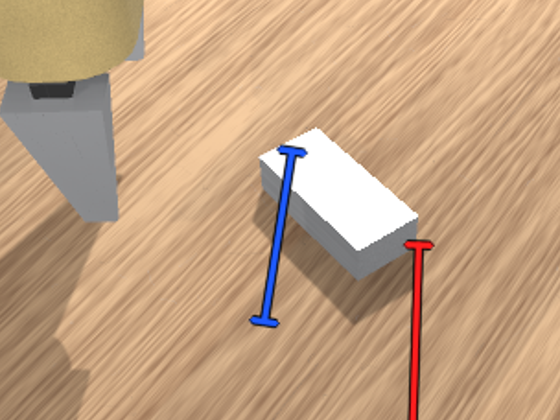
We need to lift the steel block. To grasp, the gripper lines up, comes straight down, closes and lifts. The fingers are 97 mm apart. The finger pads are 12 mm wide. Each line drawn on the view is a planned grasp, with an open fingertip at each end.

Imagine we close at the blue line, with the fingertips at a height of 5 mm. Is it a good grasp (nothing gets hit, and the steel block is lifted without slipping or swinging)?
No.
